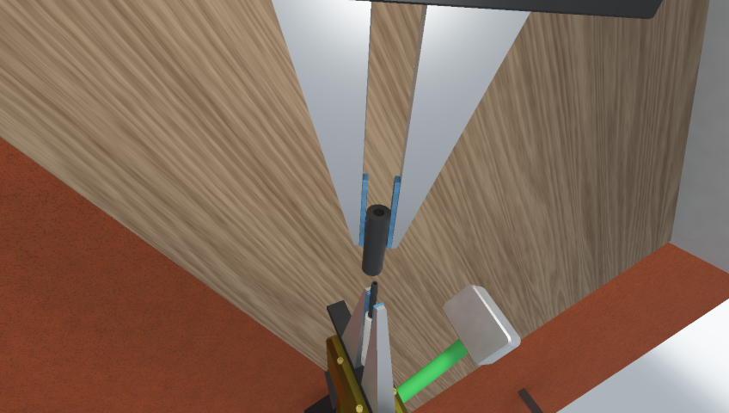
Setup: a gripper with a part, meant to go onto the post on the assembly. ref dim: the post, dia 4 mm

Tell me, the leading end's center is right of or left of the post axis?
Left
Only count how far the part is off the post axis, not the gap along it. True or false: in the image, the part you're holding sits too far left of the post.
True
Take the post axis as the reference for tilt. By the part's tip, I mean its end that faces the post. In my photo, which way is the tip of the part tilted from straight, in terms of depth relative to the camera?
Away from the camera
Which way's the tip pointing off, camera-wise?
Away from the camera.
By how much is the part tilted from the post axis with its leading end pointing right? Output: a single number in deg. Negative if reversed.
-1
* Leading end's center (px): [372, 267]
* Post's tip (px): [374, 283]
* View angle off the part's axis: 38 degrees
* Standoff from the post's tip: 11.9 mm
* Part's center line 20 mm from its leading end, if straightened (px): [374, 237]
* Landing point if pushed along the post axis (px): [370, 283]
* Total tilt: 2 degrees
